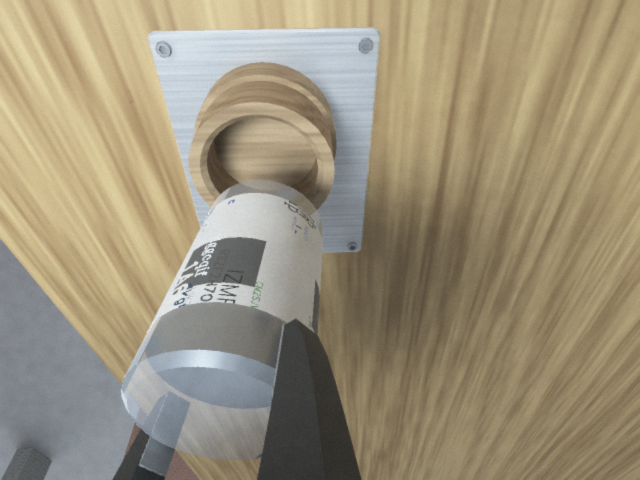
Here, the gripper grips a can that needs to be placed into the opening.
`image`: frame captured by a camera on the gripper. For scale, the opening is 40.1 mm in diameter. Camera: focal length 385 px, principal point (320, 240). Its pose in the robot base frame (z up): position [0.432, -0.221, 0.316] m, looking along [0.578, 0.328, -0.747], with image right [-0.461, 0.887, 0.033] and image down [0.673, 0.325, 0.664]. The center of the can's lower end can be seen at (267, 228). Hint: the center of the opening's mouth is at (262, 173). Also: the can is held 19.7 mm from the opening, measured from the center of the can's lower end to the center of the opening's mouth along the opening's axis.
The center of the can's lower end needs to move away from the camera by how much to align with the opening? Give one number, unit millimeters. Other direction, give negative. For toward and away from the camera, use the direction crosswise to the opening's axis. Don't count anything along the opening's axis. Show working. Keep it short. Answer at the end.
Leading end at (267, 228), opening at (262, 173)
Gap along the axis ≈ 19.7 mm
Pushed straight in, it lands at (270, 194)
Its miss has a component of 19.9 px away from the camera
Scale that way ≈ 2.27 px/mm
Offset = 19.9 / 2.27 = 8.8 mm
Final answer: -8.8
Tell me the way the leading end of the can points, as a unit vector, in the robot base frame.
[0.05, 0.11, -0.99]
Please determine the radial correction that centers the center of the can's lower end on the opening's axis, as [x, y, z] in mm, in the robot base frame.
[-7.4, -6.1, 0.0]
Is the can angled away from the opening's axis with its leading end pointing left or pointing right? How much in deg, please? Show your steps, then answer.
Leading end at (267, 228)
50 mm back along its center line: (234, 348)
If it were straight, that would be at (252, 360)
The difference has a component of 19.3 px left
At about 4.26 px/mm, that's 19.3 / 4.26 = 4.5 mm
Its back end leans asin(4.5 / 50) = 5° that way, so its leading end points right
Final answer: Right, 5 degrees
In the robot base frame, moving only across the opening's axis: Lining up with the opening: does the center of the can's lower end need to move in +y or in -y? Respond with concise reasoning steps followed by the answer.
Move right ≈ -3.8 mm, along [-0.28, 0.96, 0.00]
Move away from the camera ≈ -8.8 mm, along [0.96, 0.28, 0.00]
y: -3.8 × 0.96 + -8.8 × 0.28 = -6.1 mm
Final answer: -y
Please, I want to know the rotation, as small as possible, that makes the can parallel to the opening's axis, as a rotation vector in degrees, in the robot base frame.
[-6, 3, 0]
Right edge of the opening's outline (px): (317, 181)
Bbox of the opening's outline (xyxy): [206, 120, 317, 216]
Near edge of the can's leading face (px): (273, 183)
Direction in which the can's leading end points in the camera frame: [0.04, -0.59, 0.81]
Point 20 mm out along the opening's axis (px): (257, 206)
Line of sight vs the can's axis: 36 degrees
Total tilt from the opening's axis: 7 degrees
